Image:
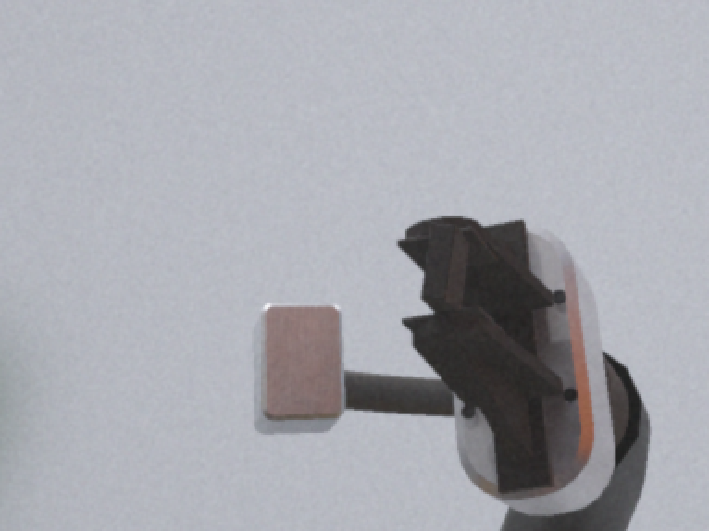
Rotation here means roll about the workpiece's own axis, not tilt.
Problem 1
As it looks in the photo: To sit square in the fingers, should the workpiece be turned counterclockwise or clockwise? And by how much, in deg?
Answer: 13° counterclockwise

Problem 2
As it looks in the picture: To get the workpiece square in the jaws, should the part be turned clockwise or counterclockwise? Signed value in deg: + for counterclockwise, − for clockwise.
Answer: 13

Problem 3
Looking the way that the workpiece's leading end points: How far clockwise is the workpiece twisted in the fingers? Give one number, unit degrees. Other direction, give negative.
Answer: -13
